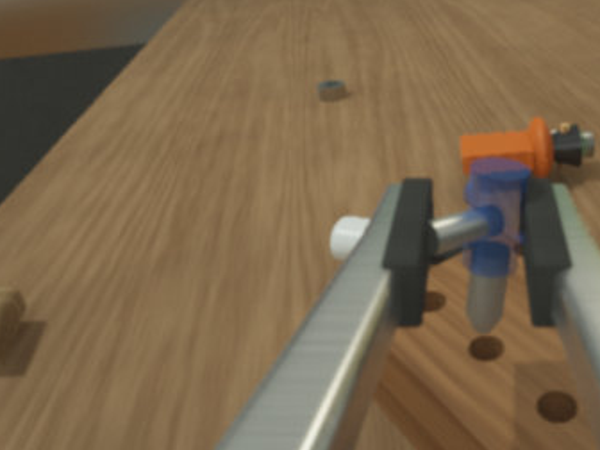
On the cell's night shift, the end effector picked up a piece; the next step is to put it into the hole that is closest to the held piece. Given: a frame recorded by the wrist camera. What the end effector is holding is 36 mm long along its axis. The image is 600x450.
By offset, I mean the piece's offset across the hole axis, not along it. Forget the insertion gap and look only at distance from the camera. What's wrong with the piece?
Too close to the camera.
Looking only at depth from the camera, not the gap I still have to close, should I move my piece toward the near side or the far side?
Toward the far side.
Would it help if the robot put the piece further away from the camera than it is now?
Yes
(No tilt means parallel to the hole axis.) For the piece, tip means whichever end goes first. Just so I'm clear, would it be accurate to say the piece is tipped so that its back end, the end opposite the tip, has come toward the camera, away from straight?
No
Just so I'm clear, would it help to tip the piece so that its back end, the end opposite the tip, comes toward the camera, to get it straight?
Yes
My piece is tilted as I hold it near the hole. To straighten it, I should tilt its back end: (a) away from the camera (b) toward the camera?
b
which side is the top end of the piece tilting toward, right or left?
right
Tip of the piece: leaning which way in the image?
Left
